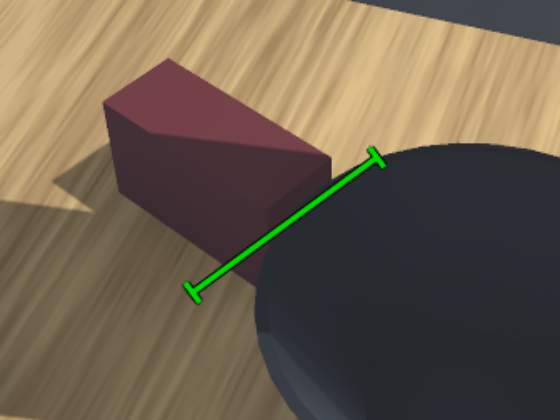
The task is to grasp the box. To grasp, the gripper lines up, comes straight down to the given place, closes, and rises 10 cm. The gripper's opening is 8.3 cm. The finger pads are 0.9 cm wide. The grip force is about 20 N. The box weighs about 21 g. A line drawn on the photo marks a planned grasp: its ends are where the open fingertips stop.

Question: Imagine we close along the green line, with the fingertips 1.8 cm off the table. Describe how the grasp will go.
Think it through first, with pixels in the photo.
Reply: Open fingertips: (192, 292) and (376, 157)
Way in: clear.
The fingers overlap it by 2.3 cm from their tips.
Width at the pads: 2.9 cm
Once gripped, the pads press on it about 5° from head-on.
Weight: about 21 g
Center of mass: (218, 176), 2.9 cm horizontally from the middle of where it's gripped
The pads can hold that.
Answer: It's held firmly, and lifts cleanly.
